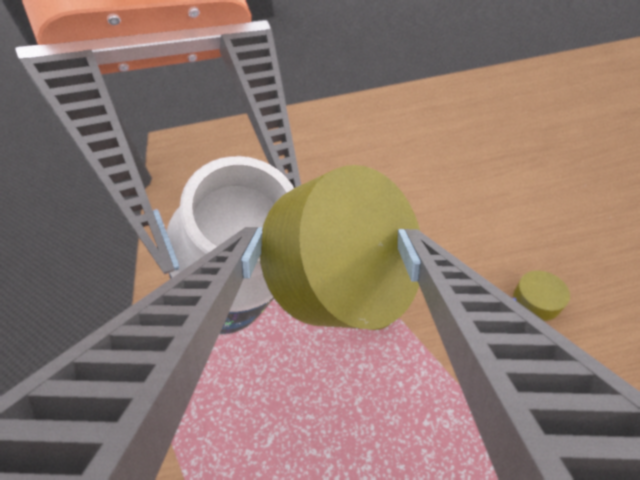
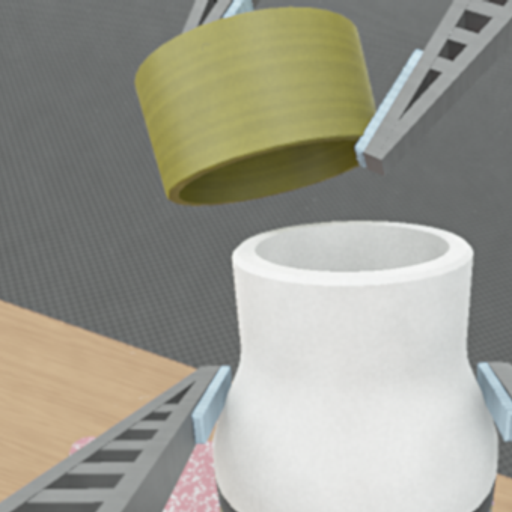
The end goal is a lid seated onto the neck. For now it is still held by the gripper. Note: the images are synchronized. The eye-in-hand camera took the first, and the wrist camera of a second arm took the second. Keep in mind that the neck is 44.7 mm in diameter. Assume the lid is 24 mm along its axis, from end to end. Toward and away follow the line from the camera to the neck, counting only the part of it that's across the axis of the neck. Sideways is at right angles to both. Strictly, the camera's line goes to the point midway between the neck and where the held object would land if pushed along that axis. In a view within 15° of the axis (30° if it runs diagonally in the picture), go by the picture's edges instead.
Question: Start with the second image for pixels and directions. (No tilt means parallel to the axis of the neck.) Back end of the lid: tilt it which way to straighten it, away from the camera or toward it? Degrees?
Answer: Toward the camera, 18.0°
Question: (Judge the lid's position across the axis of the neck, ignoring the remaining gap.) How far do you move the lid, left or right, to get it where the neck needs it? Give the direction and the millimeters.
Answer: 14.8 mm right
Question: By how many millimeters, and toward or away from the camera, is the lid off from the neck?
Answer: 30.2 mm away from the camera.
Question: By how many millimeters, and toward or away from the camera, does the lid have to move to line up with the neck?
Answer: 30.2 mm toward the camera.
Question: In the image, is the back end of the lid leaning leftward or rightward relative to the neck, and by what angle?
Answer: Leftward, 12.1°
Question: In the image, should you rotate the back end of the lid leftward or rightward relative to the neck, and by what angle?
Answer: Rightward, 12.1°
